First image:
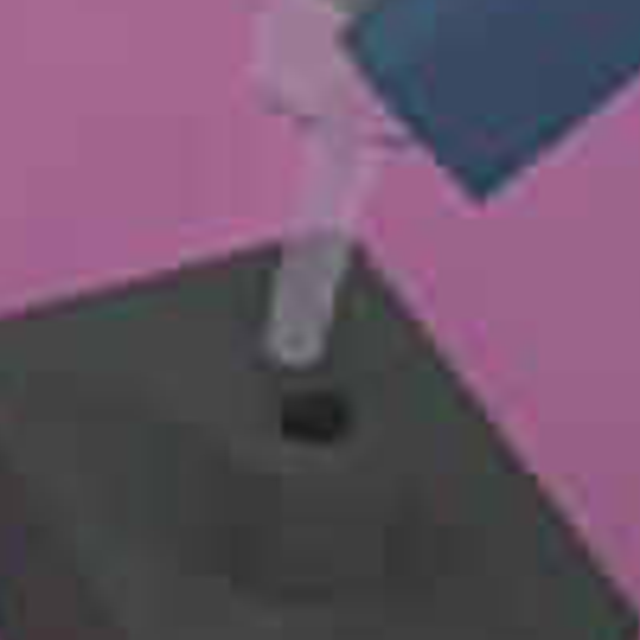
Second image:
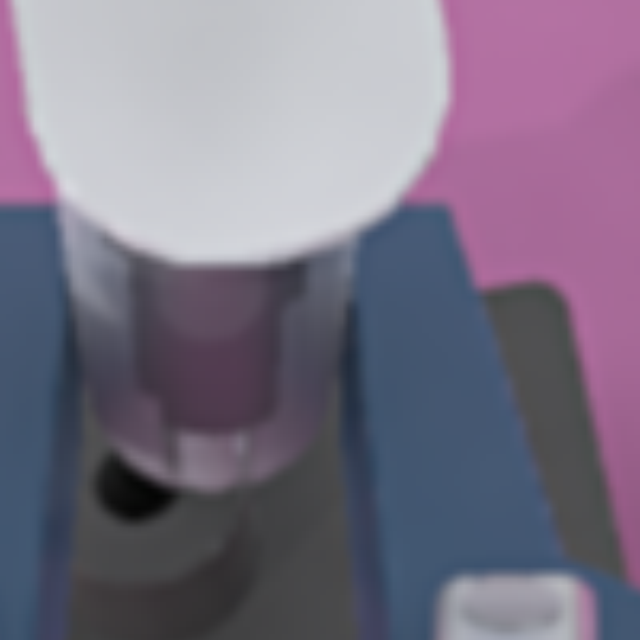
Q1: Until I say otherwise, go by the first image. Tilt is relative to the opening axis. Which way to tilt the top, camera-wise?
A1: Toward the camera.
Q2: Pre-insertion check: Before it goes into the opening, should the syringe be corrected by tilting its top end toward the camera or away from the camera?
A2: Its top end should be tilted 7.9° toward the camera.
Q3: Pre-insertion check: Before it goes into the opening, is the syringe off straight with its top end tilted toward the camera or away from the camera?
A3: Its top end is tilted 7.9° away from the camera.
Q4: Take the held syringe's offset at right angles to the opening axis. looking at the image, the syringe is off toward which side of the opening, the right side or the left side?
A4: the left side
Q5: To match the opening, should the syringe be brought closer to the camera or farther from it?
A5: Closer
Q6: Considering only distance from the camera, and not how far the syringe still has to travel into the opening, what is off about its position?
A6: It is too far from the camera
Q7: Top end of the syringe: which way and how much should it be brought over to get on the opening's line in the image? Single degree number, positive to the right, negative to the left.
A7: -4.7°
